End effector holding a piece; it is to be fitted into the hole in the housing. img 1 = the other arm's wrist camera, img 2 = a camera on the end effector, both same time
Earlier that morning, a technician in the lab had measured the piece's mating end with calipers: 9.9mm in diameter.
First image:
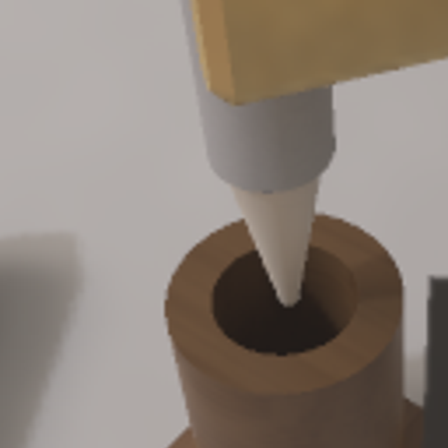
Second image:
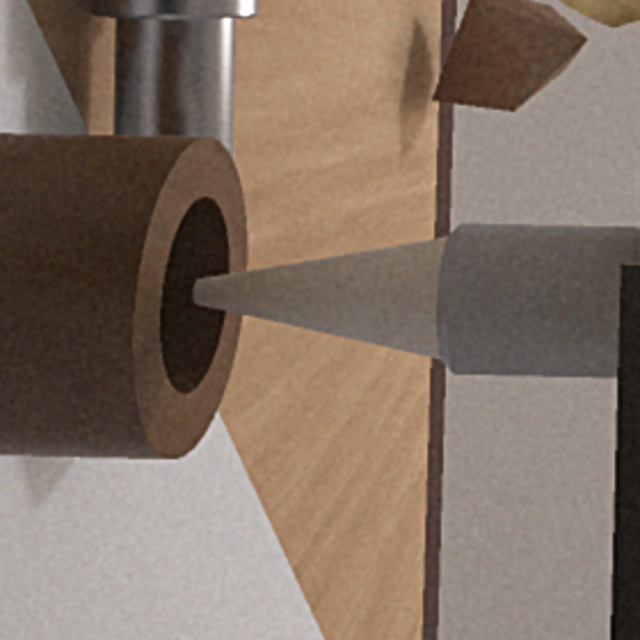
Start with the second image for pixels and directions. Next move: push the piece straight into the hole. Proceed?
Yes. It's lined up and straight, so push it straight in.
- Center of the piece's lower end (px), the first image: [289, 298]
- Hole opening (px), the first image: [285, 297]
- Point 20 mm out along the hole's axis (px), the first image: [269, 160]
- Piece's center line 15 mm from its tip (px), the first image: [277, 198]
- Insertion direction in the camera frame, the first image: [-0.01, 0.62, 0.78]
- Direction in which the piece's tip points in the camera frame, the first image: [0.00, 0.63, 0.78]
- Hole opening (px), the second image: [197, 293]
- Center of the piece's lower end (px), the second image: [197, 291]
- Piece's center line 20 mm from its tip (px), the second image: [437, 297]
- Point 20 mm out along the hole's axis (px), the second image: [436, 298]
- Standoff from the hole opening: 0.2 mm
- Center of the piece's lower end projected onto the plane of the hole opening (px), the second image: [195, 291]
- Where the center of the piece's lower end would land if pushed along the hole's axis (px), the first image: [289, 299]

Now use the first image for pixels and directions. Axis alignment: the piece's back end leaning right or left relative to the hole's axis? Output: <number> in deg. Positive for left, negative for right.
0.2
